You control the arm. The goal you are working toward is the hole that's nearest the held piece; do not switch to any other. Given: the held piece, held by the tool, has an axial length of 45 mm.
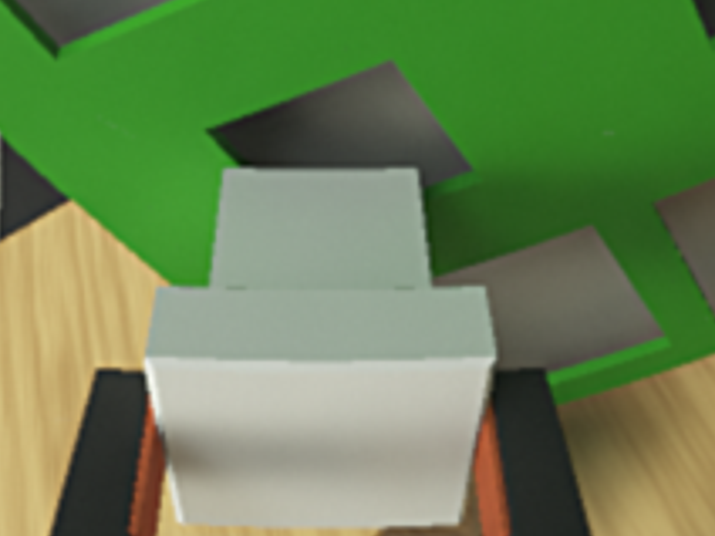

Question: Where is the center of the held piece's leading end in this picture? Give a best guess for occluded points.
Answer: (320, 237)
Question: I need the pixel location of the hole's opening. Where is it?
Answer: (346, 158)
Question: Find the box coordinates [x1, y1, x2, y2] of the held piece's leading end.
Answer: [223, 168, 416, 295]
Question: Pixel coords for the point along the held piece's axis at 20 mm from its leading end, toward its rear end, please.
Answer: (320, 326)
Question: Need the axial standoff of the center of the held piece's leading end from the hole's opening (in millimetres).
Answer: 3
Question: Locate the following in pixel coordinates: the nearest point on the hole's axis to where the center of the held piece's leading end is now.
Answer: (346, 173)
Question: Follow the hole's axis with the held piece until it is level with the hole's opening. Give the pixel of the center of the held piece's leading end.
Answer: (320, 222)
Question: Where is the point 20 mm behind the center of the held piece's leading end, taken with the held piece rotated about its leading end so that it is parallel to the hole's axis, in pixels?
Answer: (317, 339)
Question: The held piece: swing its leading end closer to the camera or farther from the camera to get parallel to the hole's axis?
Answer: Closer
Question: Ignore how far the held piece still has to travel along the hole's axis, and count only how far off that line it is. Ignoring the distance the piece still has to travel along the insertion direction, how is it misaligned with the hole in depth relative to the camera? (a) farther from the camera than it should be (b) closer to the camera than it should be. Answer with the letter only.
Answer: a
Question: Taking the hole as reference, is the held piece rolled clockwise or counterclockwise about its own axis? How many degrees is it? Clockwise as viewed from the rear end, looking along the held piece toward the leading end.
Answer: 30 deg clockwise
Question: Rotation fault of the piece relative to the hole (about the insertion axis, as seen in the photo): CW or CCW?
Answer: CW
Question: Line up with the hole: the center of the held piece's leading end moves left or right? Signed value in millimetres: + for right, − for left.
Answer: 4
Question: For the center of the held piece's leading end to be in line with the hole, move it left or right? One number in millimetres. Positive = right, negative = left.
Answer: 4
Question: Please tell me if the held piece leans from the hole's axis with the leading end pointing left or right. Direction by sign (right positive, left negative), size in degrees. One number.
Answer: -1
